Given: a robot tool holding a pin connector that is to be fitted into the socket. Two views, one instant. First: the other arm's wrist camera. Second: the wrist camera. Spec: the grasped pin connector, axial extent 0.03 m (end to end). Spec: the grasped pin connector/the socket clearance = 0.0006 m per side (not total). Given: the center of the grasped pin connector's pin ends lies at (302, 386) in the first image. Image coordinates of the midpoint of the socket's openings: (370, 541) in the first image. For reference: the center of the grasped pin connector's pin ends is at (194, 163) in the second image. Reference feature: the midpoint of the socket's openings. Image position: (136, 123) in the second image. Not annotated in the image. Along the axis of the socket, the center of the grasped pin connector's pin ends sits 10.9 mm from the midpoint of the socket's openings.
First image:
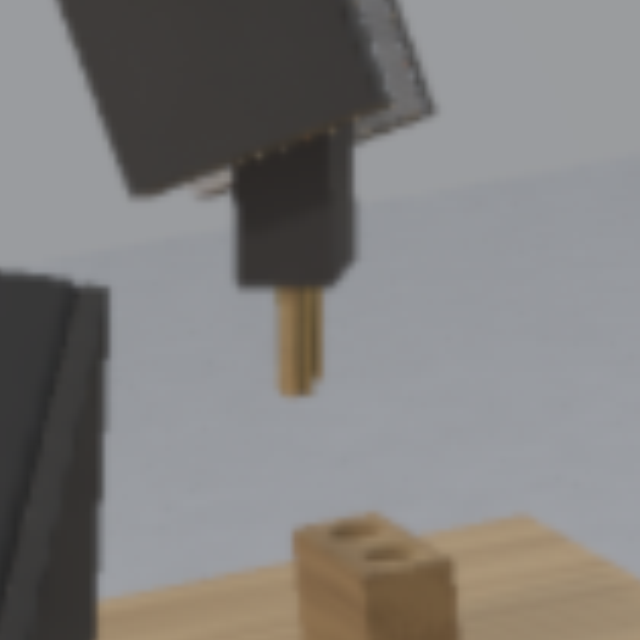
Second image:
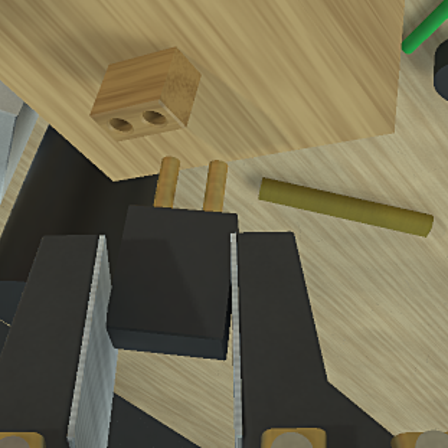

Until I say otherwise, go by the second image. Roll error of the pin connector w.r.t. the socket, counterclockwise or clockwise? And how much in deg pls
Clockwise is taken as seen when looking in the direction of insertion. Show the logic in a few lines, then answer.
Across its tip, its midline runs from (162, 160) to (227, 165)
Matched to the socket, that would run from (168, 169) to (222, 156)
So it's rolled about 30° clockwise
Answer: clockwise, 30°
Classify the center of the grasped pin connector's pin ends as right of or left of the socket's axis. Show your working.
Tip at (194, 163), socket at (136, 123)
Gap along the axis ≈ 10.9 mm
Pushed straight in, it lands at (208, 110)
Its miss has a component of 65.3 px right
Scale that way ≈ 5.55 px/mm
Offset = 65.3 / 5.55 = 11.8 mm
Answer: right
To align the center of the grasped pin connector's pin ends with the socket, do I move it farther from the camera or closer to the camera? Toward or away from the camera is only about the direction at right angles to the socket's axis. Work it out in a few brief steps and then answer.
The second image: tip at (194, 163), socket at (136, 123)
The first image: tip at (302, 386), socket at (370, 541)
Let g be the gap along the axis, d the offset away from the second image's camera, and s the offset to the right in the second image
s ≈ 11.8 mm
In the second image it looks 3.3 mm out along the axis: 0.85 g + 0.53 d - 0.02 s = 3.3
In the first image it looks -5.2 mm across the axis (right is positive): 0.92 d + 0.39 s = -5.2
Solving: g = 10.8 mm, d = -10.7 mm
Answer: farther
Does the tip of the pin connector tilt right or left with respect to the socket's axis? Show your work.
Tip at (194, 163)
20 mm back along its center line: (176, 278)
If it were straight, that would be at (165, 275)
The difference has a component of 12.2 px right
At about 6.62 px/mm, that's 12.2 / 6.62 = 1.8 mm
Its rear end leans asin(1.8 / 20) = 5° that way, so its tip points left
Answer: left
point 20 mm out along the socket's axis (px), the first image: (352, 327)
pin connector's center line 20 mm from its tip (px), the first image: (294, 176)
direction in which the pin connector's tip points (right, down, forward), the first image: [0.04, 0.99, 0.15]
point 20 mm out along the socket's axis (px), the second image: (104, 219)
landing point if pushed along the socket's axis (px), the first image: (311, 497)
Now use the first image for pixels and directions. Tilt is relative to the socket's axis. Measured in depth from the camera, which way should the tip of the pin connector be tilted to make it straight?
Away from the camera
